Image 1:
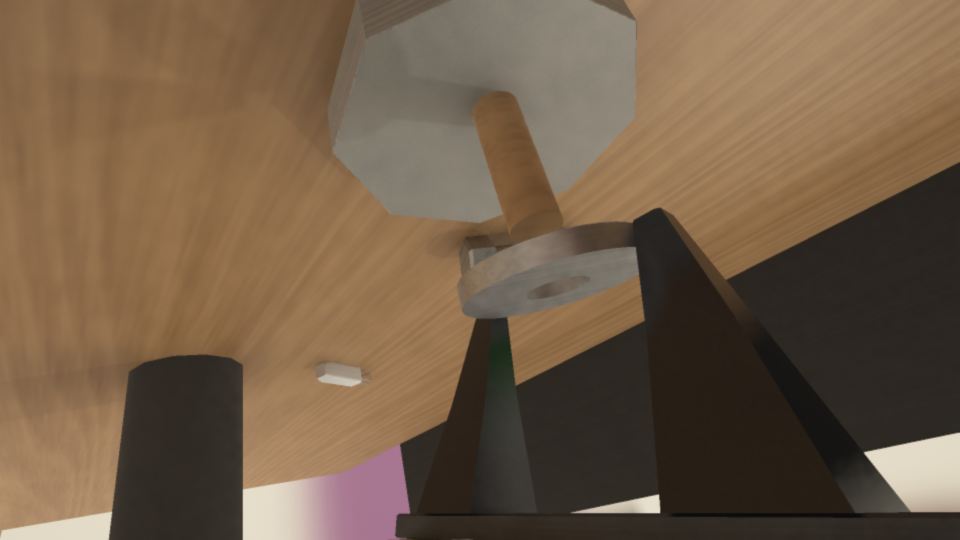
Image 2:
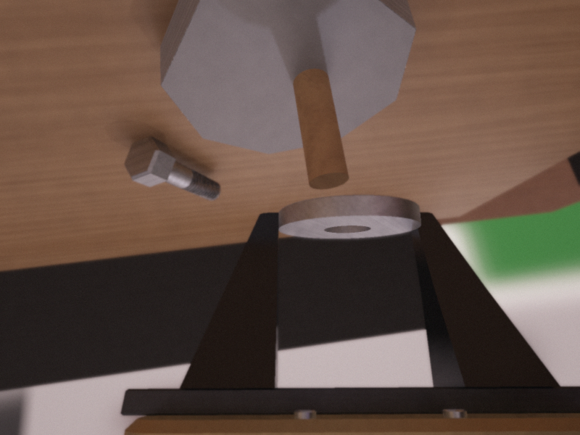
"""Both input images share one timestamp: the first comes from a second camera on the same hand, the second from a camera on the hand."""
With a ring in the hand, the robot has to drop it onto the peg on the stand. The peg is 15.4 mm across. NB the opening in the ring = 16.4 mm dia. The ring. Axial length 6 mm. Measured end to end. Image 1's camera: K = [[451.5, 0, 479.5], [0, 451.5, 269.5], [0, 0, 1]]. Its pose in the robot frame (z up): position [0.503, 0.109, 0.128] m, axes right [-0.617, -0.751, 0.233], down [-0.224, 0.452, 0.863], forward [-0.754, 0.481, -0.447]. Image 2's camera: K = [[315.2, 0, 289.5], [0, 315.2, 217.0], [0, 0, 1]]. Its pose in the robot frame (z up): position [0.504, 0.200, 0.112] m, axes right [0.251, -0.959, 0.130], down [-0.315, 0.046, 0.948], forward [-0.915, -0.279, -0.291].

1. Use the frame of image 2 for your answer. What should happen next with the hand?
Tilt the ring's tail end 8° to the right and 4° toward the viewer, pivoting on its leading end. Move the ring 4.2 mm to the left and 3.4 mm away from the viewer. Then push it straight on.
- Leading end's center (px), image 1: (550, 265)
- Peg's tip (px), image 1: (536, 228)
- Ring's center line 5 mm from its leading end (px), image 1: (556, 284)
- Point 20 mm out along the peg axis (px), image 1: (559, 292)
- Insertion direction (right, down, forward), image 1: [-0.23, -0.86, 0.45]
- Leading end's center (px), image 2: (346, 212)
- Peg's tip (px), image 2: (328, 181)
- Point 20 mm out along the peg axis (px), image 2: (338, 231)
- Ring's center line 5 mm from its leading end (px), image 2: (347, 226)
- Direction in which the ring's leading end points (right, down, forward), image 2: [0.00, -0.98, 0.20]
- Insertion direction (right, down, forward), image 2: [-0.13, -0.95, 0.29]
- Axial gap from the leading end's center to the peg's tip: 14.4 mm
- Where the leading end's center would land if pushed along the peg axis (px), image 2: (339, 175)
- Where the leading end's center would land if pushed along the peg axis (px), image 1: (533, 218)
